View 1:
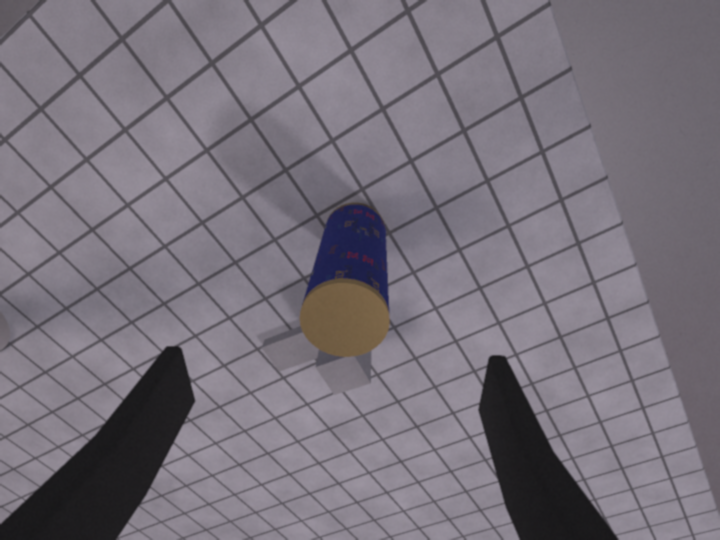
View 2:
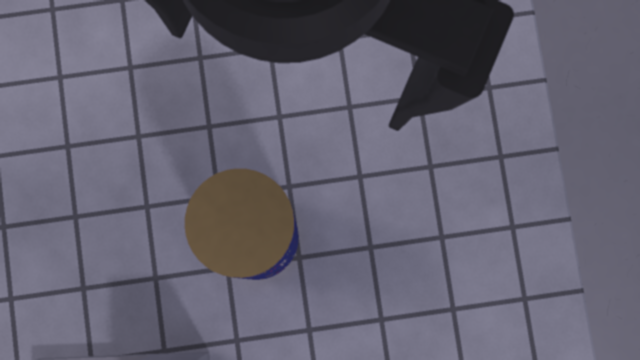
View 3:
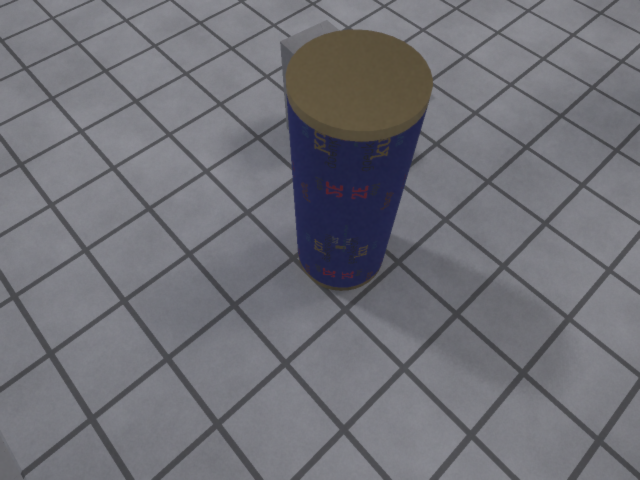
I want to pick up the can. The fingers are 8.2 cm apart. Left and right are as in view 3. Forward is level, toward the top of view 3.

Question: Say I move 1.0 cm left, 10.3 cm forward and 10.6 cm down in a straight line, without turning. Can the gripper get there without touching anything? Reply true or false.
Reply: true
